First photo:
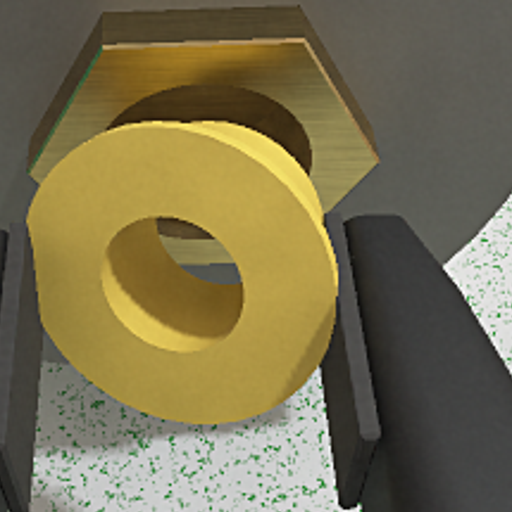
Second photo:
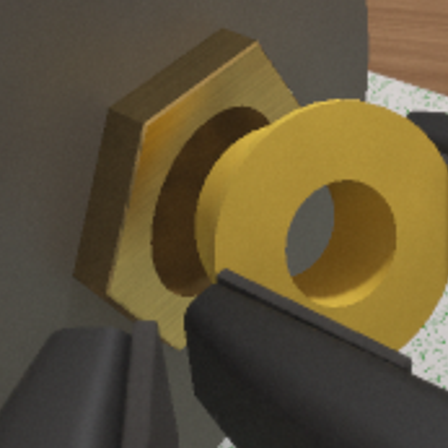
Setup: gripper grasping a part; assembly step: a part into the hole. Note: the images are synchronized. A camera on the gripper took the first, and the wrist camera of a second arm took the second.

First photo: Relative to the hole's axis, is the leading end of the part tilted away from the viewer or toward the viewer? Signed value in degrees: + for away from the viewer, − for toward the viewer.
26
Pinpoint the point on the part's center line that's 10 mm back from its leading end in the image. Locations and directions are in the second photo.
(312,232)
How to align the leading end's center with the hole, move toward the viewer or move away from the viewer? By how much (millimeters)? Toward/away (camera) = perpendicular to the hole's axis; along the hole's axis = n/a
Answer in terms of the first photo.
1 mm away
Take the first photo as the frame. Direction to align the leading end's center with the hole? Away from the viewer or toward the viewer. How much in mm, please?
1 mm away
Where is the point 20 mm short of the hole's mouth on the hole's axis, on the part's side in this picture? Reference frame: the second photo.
(318,249)
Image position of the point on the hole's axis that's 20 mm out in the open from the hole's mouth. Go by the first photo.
(208,274)
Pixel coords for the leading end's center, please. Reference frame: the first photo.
(217,225)
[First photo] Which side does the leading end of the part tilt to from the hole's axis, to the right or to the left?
Right
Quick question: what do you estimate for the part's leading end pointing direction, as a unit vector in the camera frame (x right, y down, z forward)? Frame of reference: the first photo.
[0.35, -0.45, 0.82]
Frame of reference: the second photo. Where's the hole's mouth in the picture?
(218,204)
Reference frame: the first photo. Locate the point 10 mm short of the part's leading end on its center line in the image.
(194,254)
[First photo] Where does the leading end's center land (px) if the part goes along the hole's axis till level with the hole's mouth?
(213,164)
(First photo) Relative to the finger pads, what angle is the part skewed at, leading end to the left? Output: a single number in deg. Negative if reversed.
-20
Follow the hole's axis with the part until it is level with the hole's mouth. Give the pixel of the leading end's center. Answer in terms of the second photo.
(223,194)
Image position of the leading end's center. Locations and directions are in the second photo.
(282,220)
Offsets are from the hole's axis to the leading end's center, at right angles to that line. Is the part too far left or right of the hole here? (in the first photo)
right
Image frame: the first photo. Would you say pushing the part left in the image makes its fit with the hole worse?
No
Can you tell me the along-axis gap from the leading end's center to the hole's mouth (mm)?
12
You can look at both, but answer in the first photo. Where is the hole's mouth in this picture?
(202,168)
